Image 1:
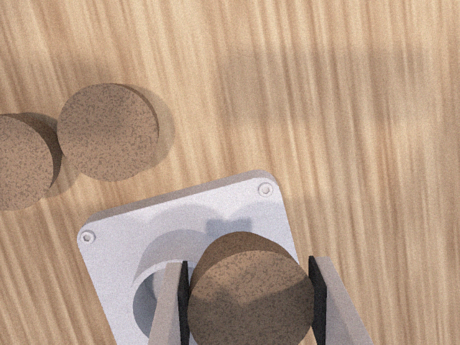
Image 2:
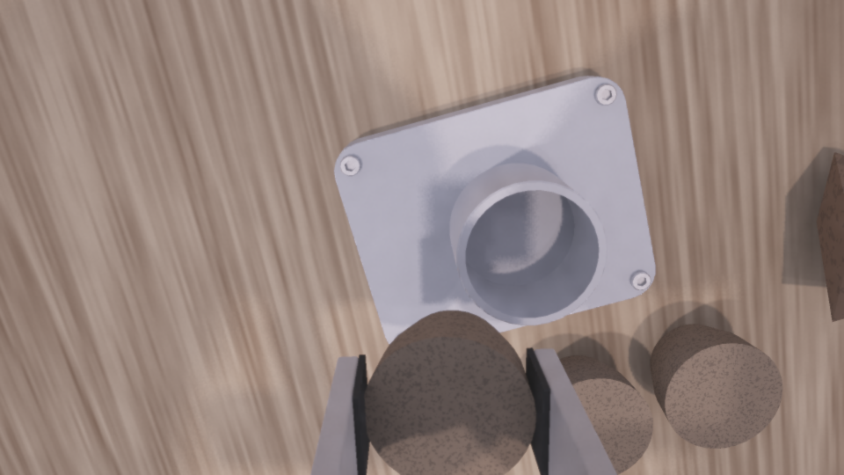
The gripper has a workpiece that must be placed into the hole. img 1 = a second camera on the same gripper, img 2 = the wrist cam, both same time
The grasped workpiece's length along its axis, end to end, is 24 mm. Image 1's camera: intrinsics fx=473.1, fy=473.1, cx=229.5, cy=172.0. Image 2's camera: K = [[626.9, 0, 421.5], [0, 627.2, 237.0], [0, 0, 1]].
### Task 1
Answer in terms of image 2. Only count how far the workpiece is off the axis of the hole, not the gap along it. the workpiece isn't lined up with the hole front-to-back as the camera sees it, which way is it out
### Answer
back, away from the camera
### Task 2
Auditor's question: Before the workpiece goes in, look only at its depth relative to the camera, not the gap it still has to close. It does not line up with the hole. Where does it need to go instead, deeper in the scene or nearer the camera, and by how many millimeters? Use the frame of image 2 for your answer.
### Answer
Nearer the camera, 14.0 mm
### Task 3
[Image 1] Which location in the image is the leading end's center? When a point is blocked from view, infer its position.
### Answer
[239, 269]
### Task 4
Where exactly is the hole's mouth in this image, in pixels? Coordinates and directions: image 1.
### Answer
[180, 308]
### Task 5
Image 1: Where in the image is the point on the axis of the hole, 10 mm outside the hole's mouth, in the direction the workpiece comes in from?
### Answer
[177, 324]
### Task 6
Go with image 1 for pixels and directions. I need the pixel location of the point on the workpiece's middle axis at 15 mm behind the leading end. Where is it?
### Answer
[246, 293]
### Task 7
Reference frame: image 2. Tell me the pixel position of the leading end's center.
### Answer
[453, 360]
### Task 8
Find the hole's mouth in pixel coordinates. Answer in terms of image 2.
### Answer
[532, 255]
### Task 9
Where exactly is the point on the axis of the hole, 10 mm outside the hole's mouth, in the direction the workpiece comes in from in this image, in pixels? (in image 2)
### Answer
[540, 268]
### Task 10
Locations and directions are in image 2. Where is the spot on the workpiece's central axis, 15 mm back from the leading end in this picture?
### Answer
[450, 392]
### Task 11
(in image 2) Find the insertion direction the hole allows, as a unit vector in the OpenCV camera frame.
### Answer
[-0.02, -0.27, 0.96]
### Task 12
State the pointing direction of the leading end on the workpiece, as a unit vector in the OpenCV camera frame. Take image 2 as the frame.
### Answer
[0.09, -0.28, 0.96]
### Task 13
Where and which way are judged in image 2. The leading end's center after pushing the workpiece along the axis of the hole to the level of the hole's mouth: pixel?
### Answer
[449, 337]
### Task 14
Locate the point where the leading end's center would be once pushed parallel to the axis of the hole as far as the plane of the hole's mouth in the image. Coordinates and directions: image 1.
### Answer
[237, 251]
